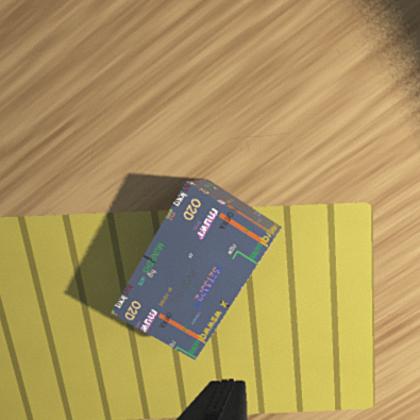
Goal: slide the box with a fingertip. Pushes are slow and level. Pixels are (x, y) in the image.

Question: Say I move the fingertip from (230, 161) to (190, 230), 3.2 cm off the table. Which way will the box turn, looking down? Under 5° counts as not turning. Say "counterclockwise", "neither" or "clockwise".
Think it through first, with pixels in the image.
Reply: In the image, it goes mostly down.
The center of mass is at (201, 267). Projected to the push's height, it's at (198, 270).
The push's line passes left of the center of mass.
Pushing down, left of the center of mass, turns it counterclockwise.
Answer: counterclockwise
